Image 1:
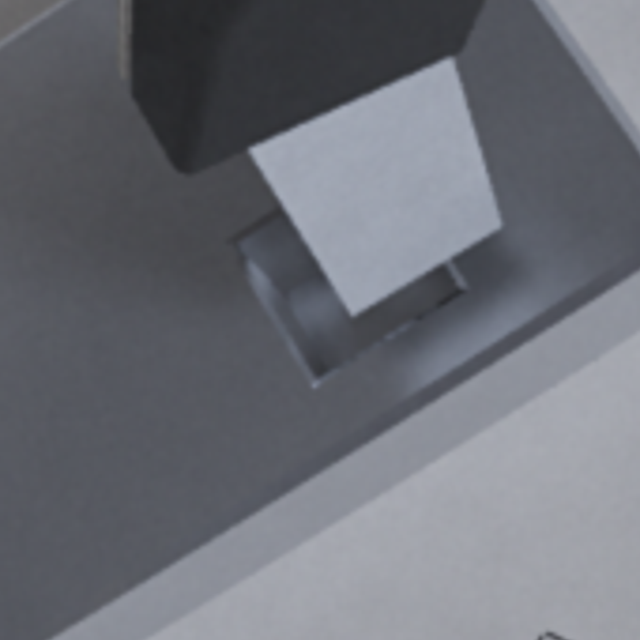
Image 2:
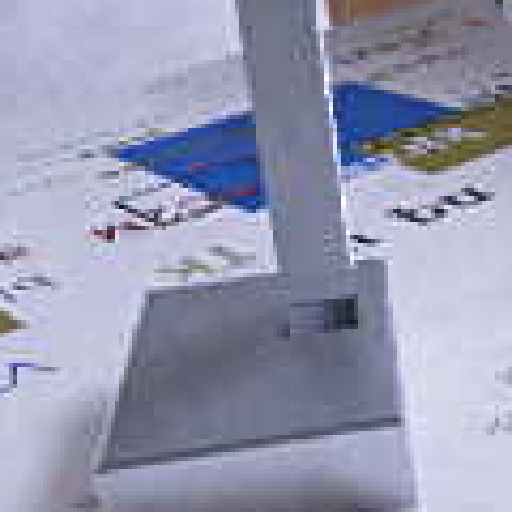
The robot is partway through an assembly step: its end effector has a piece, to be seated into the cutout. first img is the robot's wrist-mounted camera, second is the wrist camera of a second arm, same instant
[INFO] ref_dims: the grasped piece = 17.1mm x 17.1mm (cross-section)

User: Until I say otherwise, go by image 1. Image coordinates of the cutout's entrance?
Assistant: [344, 264]

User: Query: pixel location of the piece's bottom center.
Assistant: [384, 200]

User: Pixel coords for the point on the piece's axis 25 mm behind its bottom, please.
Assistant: [343, 114]

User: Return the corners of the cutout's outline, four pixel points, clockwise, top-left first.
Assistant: [233, 242], [373, 152], [459, 286], [314, 378]

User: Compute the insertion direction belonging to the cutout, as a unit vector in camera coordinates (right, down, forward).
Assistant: [0.31, 0.24, 0.92]

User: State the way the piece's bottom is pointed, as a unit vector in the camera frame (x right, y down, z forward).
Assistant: [0.25, 0.24, 0.94]

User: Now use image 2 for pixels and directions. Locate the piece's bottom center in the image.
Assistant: [316, 261]

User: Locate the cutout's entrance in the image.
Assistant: [320, 316]

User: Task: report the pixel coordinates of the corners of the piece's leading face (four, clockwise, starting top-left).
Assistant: [282, 253], [351, 246], [351, 269], [279, 277]

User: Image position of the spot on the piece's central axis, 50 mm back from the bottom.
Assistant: [286, 59]

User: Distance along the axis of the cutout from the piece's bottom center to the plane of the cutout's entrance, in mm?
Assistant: 11.7 mm

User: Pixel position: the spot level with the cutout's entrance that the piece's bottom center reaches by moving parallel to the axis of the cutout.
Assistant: [324, 303]

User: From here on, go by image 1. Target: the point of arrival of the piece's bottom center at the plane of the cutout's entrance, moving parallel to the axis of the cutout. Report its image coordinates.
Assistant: [406, 234]

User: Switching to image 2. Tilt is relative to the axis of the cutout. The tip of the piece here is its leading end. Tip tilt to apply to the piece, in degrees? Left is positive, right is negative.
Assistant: -2°

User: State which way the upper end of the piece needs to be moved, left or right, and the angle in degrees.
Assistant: Left, 2 degrees

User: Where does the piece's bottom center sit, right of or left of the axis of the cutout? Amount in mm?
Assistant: Right, 1.4 mm

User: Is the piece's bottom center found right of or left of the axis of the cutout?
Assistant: Right

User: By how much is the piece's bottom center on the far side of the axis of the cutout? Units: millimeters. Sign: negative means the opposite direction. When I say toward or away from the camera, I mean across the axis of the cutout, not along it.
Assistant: +7.0

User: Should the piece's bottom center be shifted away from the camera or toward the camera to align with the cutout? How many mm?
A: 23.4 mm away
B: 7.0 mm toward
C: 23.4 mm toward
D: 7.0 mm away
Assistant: B

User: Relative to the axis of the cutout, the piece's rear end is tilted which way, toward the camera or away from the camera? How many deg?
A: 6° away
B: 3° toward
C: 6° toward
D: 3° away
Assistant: D

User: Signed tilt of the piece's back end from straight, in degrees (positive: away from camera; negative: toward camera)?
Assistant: +3°

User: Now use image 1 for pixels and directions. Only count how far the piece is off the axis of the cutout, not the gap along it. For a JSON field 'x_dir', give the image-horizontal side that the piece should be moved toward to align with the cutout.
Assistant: left

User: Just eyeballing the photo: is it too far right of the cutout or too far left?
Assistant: It's too far right.
